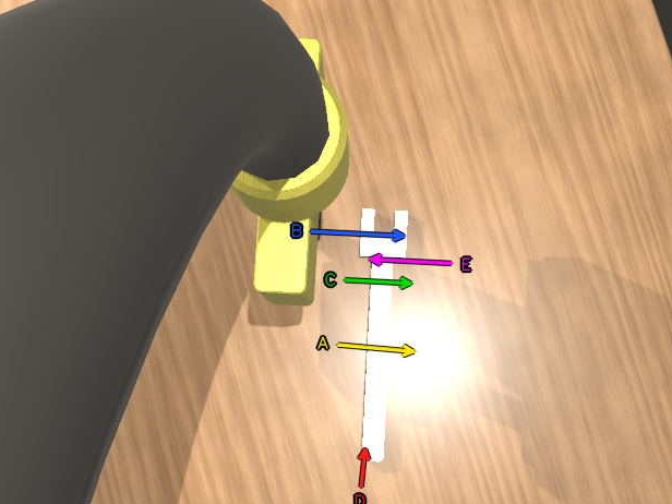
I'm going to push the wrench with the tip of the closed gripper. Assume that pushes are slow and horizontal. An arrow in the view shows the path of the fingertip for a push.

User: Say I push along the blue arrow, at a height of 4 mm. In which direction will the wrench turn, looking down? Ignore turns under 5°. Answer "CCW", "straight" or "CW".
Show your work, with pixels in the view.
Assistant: The push goes from (311, 231) to (403, 236).
In the view, it goes mostly right.
The center of mass is at (379, 322).
The push's line passes above the center of mass.
Pushing right, above the center of mass, turns it clockwise.
Answer: CW
